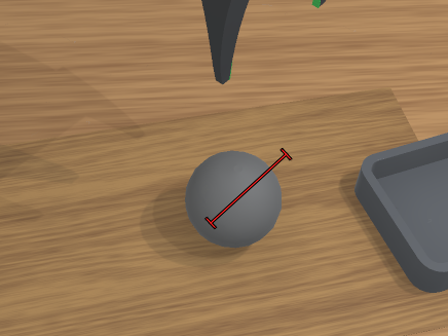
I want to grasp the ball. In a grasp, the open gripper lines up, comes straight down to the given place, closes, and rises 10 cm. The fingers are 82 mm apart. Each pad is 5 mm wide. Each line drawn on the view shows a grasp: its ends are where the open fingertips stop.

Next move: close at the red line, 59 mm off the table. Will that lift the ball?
No.
